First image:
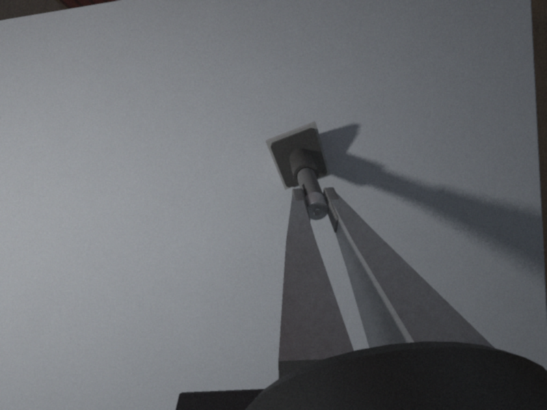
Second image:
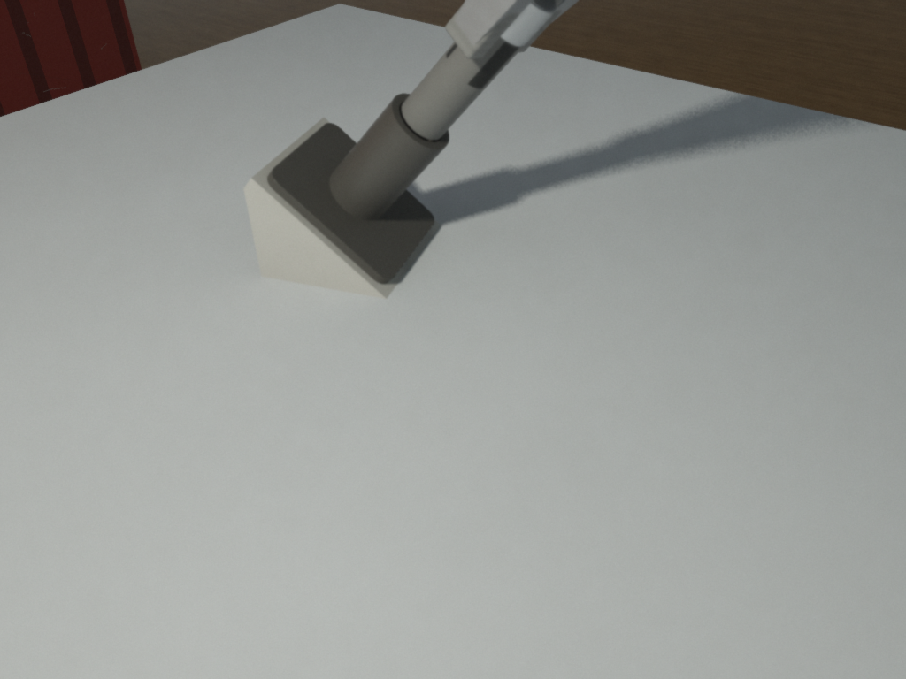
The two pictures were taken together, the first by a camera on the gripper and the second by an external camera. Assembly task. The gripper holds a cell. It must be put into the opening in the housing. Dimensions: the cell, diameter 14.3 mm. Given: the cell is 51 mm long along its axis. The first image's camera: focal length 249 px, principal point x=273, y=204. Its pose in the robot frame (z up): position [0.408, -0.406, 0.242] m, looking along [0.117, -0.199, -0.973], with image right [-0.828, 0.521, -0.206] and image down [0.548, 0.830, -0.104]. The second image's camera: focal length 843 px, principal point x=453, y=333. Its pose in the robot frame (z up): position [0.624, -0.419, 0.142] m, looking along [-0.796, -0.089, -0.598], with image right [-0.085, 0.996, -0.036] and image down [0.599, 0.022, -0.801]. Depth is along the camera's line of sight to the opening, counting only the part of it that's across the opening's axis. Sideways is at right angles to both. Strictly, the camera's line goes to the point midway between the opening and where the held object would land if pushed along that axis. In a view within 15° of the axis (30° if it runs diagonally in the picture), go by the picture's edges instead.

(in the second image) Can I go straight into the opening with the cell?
Yes. It's lined up and straight, so guide it straight in.
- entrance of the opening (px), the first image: x=306, y=175
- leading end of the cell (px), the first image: x=306, y=175
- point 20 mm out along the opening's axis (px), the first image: x=310, y=188
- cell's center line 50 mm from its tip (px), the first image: x=317, y=211
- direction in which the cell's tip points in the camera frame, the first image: [-0.03, -0.54, 0.84]
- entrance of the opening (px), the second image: x=421, y=121
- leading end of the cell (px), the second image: x=421, y=120
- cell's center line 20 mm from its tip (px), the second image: x=463, y=72
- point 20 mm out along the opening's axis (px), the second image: x=463, y=73
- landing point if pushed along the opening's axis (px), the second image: x=421, y=121
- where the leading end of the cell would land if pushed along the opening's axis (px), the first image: x=306, y=175
